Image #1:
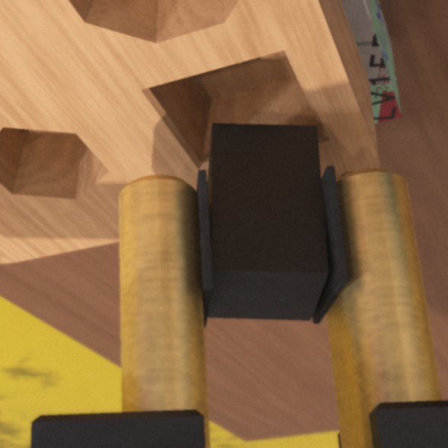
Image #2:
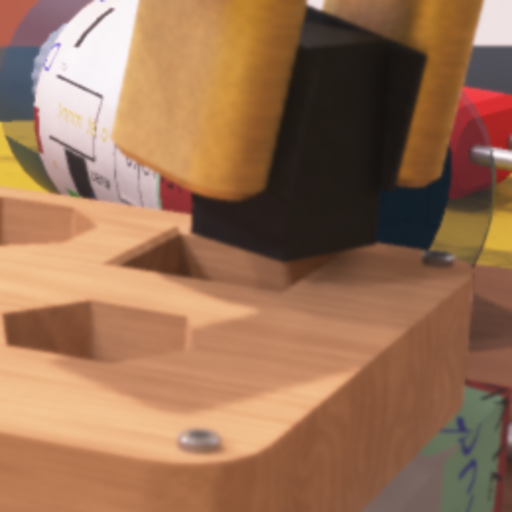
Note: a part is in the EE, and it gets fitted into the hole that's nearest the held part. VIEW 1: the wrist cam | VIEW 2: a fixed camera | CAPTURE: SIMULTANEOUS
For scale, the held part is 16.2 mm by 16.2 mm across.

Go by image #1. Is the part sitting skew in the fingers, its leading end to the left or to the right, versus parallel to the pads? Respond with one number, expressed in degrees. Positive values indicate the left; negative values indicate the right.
-4
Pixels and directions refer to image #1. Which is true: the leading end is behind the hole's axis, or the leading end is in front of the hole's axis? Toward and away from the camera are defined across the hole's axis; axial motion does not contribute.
Behind
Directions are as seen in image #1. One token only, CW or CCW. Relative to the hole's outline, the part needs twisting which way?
CCW
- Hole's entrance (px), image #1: [238, 116]
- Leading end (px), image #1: [259, 154]
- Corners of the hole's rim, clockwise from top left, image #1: [147, 91], [284, 54], [323, 139], [201, 167]
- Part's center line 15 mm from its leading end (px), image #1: [261, 234]
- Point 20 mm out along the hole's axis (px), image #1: [240, 224]
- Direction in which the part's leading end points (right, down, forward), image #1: [0.03, -0.86, 0.50]
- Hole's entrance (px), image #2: [226, 257]
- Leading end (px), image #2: [283, 239]
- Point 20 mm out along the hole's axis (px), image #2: [236, 98]
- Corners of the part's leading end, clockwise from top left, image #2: [190, 233], [283, 217], [375, 244], [283, 262]
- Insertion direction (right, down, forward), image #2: [-0.07, 0.97, 0.24]
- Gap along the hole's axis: 3.1 mm
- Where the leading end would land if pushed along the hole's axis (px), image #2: [281, 263]
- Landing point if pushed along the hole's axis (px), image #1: [258, 139]
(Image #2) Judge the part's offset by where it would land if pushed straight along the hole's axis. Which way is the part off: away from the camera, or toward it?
toward
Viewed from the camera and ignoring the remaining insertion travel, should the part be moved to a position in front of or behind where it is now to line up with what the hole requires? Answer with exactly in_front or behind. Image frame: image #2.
behind
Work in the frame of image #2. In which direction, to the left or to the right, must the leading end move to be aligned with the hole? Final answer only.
Left
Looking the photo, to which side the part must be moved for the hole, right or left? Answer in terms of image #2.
Left
